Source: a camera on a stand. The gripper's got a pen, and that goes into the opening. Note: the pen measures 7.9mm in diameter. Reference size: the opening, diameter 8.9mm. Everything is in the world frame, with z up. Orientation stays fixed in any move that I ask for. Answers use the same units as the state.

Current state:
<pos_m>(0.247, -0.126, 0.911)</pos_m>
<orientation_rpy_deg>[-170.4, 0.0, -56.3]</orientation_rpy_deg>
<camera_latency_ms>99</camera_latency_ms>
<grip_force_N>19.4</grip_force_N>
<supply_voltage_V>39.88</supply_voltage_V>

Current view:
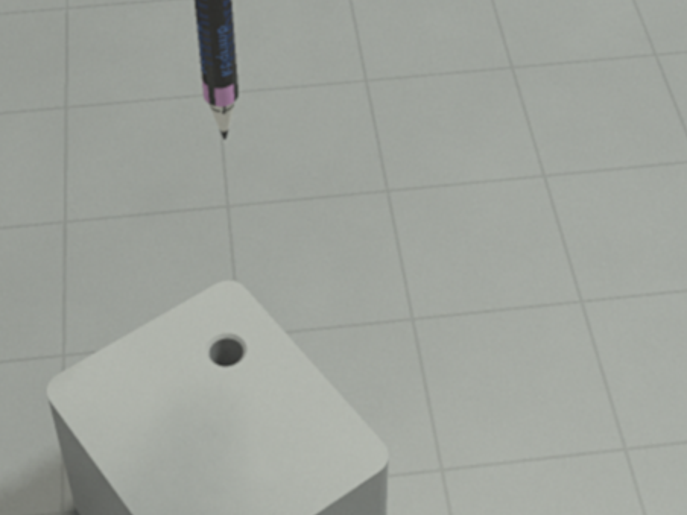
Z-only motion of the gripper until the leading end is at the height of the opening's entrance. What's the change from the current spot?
(0.000, 0.000, -0.068)
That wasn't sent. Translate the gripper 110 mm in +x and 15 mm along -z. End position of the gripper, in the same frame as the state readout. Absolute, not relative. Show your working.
Now at (0.247, -0.126, 0.911)
Move by (0.110, 0.000, -0.015)
x: 0.247 + 0.110 = 0.357
y: -0.126 + 0.000 = -0.126
z: 0.911 - 0.015 = 0.896
Answer: (0.357, -0.126, 0.896)
